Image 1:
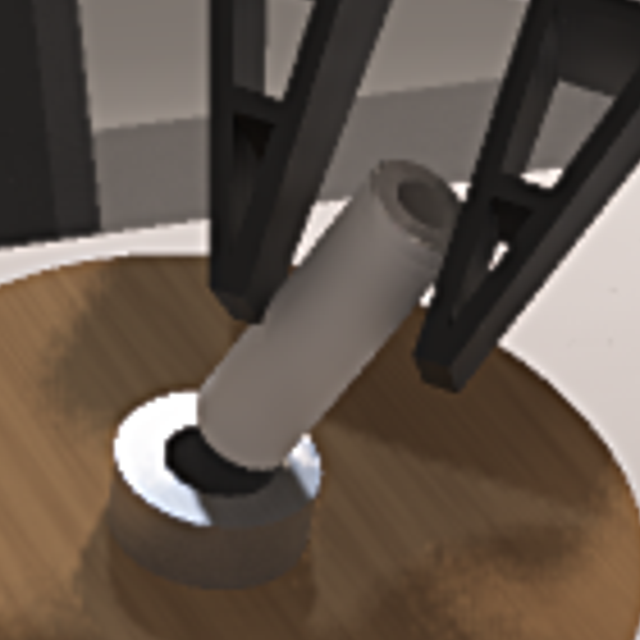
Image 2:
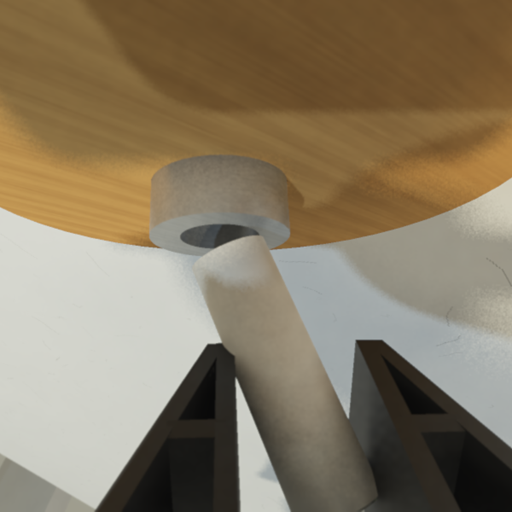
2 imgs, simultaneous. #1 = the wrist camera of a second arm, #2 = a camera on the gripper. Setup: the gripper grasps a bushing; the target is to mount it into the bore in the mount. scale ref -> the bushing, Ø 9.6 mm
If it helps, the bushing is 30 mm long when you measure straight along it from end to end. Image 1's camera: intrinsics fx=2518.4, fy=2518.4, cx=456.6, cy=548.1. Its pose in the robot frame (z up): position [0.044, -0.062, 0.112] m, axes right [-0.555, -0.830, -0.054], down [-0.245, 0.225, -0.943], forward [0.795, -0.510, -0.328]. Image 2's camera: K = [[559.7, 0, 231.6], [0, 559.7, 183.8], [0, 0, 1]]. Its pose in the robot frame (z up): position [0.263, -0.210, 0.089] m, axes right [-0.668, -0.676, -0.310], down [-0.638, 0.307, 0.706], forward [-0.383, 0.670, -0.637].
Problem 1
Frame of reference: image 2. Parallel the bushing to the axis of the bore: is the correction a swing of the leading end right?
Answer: yes
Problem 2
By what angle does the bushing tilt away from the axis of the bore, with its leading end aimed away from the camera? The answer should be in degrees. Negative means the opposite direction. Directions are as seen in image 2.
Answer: -0.5
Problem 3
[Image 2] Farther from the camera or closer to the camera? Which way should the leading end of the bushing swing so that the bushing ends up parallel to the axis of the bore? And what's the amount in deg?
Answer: 0.5 deg farther
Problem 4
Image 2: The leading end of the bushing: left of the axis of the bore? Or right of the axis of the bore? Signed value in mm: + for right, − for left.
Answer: 1.0
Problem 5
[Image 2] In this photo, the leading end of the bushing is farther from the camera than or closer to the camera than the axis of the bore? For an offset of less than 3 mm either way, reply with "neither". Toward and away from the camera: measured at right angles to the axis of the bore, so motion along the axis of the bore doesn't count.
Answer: neither
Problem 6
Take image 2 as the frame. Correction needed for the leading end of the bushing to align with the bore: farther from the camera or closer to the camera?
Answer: farther
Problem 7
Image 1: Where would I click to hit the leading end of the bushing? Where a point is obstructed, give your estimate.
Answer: (242, 424)
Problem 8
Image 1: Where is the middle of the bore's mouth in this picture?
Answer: (219, 458)
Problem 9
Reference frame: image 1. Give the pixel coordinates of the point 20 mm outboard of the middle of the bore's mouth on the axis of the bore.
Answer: (253, 274)
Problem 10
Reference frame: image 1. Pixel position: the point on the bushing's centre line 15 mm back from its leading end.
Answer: (329, 319)
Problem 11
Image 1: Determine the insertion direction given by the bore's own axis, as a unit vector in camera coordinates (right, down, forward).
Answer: [-0.20, 0.73, 0.65]
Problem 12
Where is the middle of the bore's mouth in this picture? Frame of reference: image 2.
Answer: (219, 237)
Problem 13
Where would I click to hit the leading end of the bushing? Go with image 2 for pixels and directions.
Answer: (228, 254)
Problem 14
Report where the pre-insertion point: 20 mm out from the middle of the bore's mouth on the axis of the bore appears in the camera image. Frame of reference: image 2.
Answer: (222, 404)
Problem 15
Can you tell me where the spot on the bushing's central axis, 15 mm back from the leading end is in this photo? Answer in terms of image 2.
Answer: (279, 372)
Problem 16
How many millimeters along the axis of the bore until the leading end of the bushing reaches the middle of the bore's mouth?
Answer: 2.8 mm
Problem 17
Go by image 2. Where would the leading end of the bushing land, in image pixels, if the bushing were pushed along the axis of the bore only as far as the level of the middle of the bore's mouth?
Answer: (227, 232)
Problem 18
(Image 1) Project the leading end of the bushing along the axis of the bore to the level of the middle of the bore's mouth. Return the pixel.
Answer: (237, 449)
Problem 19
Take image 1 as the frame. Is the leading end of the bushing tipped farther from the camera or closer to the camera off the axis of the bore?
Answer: farther
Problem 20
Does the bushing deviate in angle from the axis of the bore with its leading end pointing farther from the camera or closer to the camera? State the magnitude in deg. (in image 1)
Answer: 5.6 deg farther
